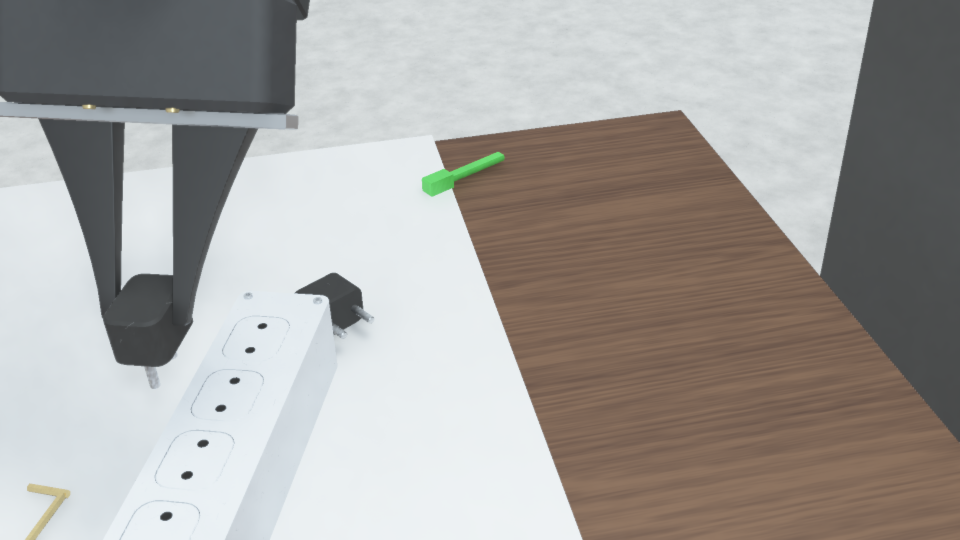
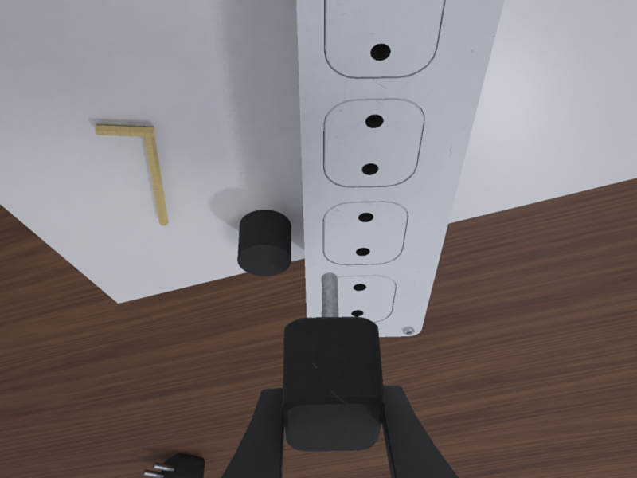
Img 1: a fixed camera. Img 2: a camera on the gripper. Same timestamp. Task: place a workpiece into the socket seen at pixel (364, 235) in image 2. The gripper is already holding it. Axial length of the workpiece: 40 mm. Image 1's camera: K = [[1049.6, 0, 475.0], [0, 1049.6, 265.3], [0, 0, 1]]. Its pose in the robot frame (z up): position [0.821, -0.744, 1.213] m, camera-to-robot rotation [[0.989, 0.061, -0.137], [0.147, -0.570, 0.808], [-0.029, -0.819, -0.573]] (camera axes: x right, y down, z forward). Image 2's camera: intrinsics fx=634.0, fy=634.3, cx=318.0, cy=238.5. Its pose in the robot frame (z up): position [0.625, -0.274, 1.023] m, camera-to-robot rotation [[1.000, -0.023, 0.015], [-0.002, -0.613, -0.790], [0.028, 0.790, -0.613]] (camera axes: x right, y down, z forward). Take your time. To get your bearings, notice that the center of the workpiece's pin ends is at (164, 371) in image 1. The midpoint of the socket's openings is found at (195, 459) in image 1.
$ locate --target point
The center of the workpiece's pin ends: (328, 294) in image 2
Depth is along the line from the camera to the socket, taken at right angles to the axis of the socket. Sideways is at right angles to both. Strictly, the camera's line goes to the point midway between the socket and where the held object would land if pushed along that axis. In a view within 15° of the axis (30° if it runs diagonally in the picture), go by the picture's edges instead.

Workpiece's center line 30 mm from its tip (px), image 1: (148, 316)
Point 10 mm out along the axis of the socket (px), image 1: (190, 442)
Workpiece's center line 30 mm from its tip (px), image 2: (332, 392)
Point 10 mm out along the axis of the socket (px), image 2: (366, 258)
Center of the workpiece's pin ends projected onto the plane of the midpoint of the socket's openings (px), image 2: (324, 204)
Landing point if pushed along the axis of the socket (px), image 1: (179, 429)
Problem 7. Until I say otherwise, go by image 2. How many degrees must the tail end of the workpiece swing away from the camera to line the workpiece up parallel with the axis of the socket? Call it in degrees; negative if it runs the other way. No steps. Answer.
-1
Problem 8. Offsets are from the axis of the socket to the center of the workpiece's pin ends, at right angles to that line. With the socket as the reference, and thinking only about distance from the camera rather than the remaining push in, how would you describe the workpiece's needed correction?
Further from the camera
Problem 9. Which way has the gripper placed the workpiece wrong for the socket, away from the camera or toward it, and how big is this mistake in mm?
Toward the camera, 17 mm.
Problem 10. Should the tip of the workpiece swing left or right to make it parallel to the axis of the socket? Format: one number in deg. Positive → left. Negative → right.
+1
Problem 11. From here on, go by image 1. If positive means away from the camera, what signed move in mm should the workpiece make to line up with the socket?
-21 mm
